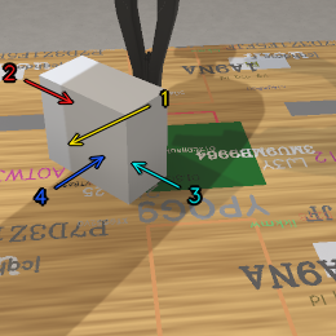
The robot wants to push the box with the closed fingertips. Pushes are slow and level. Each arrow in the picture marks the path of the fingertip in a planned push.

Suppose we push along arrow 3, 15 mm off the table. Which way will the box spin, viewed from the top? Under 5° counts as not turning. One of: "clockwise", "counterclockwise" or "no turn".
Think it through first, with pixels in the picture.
The push goes from (179, 187) to (133, 163).
In the picture, it goes mostly left.
The center of mass is at (104, 126). Projected to the push's height, it's at (105, 148).
The push's line passes through the center of mass.
Pushing left, through the center of mass, slides it with almost no turn.
Answer: no turn
